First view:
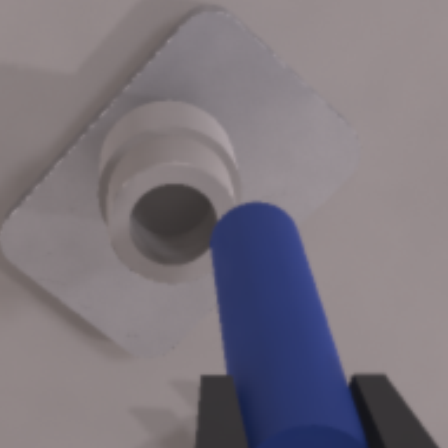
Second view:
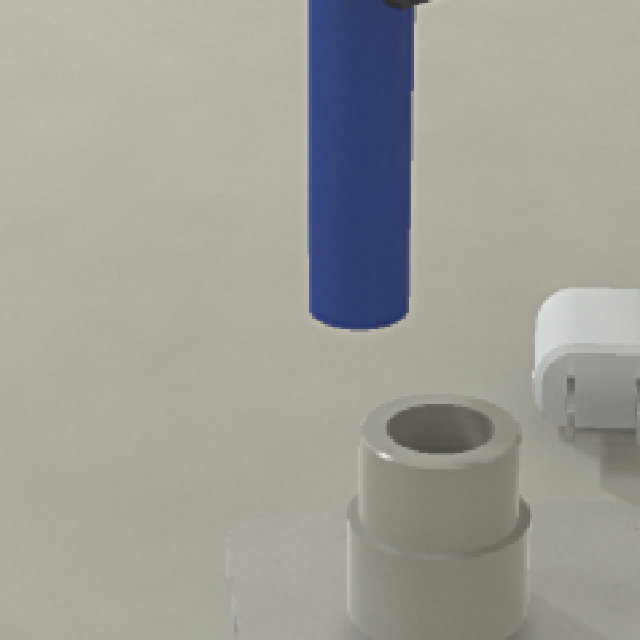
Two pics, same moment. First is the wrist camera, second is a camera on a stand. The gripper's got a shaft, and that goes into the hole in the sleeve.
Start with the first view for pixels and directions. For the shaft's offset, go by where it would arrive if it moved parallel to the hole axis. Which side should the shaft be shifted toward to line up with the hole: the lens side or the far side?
the far side

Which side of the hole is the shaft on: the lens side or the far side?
the lens side

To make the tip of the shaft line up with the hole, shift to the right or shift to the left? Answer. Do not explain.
left

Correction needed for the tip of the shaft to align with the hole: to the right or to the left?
left

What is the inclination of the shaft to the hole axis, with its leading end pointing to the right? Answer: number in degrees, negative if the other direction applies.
1

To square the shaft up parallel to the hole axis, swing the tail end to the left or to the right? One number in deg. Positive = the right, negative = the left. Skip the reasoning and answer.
1
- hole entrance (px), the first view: (173, 225)
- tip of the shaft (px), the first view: (254, 243)
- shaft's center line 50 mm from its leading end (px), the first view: (288, 391)
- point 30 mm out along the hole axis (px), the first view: (181, 296)
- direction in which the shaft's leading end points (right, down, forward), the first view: [-0.01, -0.45, 0.89]
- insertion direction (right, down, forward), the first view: [-0.04, -0.46, 0.89]
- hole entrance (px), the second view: (440, 428)
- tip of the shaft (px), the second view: (358, 307)
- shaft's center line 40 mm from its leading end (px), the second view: (360, 68)
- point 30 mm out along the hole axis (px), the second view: (443, 254)
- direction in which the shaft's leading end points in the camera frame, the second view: [0.01, 0.87, 0.49]
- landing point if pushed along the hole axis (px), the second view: (358, 411)
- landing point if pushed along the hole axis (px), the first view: (244, 204)
